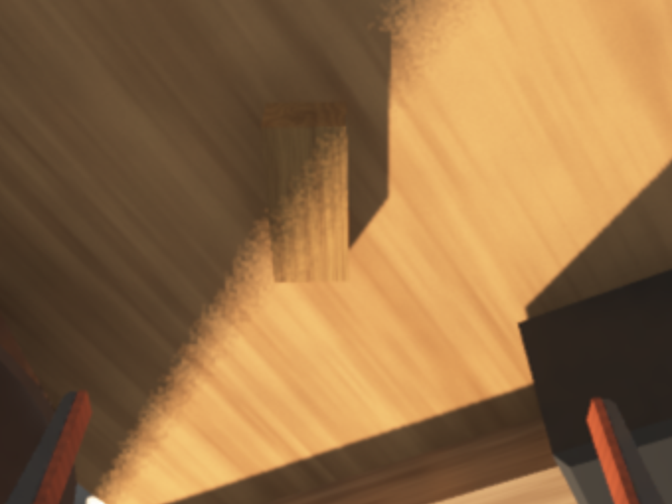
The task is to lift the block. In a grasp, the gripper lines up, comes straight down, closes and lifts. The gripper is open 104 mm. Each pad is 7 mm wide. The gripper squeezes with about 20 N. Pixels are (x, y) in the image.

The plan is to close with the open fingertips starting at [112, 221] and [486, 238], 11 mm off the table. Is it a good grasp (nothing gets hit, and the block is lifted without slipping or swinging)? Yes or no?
Yes
